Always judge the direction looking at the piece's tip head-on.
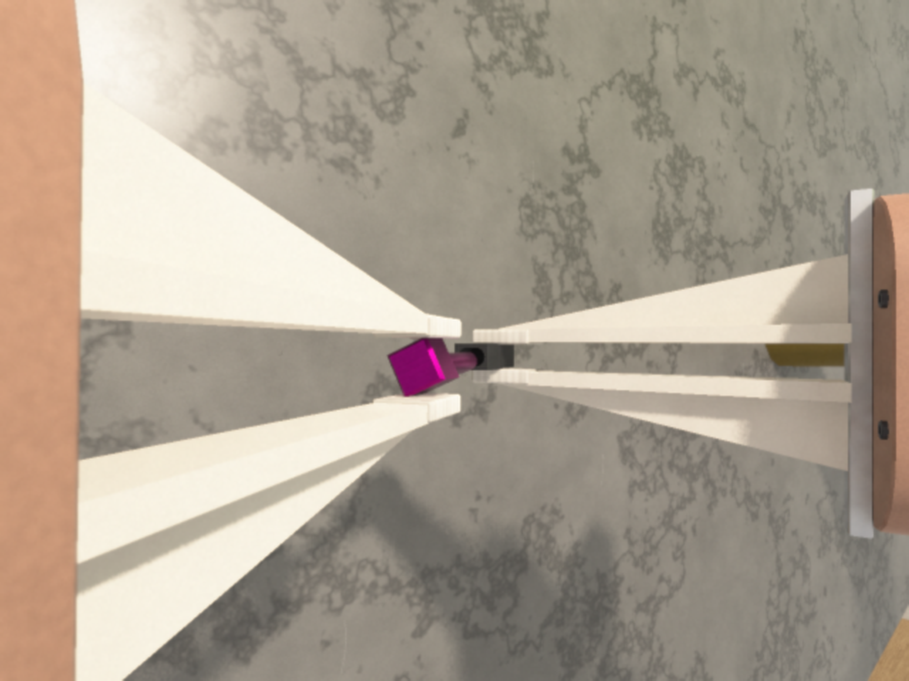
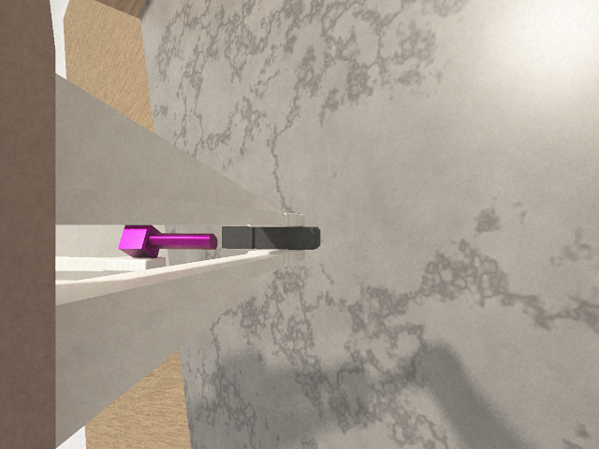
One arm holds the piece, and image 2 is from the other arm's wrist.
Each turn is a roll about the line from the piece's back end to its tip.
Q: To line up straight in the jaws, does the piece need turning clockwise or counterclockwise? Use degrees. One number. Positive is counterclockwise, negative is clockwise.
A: 25

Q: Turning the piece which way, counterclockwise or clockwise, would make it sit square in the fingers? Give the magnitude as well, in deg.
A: counterclockwise, 25 deg
